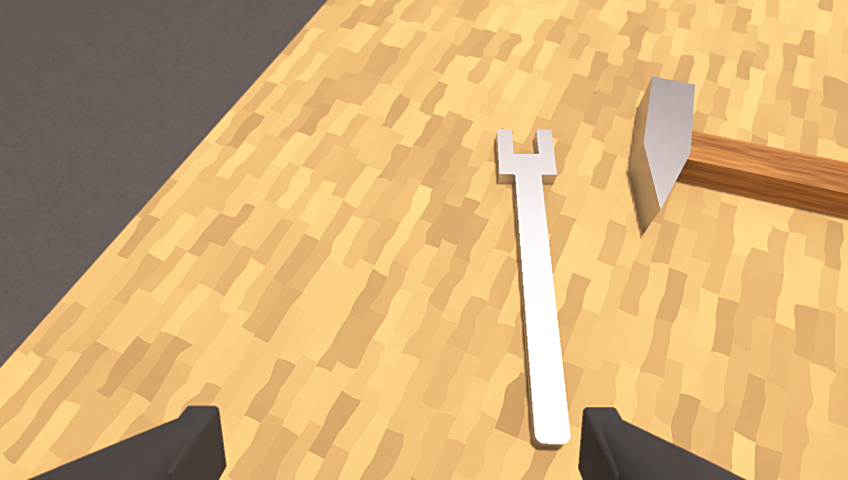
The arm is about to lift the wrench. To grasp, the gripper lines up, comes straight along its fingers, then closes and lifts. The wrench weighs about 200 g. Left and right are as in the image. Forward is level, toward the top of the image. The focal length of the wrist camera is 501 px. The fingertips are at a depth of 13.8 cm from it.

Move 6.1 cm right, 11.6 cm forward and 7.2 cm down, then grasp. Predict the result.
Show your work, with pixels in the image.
Open fingertips: [437, 218] and [629, 217]
Their height above the table: 1.9 cm
Way in: clear.
Between the pads: nothing. They close 0.6 cm short of it.
Answer: The fingers miss it, and close on air.

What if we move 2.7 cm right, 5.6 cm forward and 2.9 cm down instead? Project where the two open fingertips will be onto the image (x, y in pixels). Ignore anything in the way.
[349, 292] and [608, 292]

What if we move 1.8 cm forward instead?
[235, 373] and [570, 373]

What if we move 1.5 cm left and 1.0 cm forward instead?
[180, 399] and [521, 400]

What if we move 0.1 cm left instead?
[220, 437] and [576, 438]

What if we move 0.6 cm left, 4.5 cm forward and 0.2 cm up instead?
[231, 286] and [540, 286]

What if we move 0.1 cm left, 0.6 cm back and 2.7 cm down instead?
[247, 469] and [557, 471]

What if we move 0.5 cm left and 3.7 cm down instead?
[250, 454] and [537, 455]
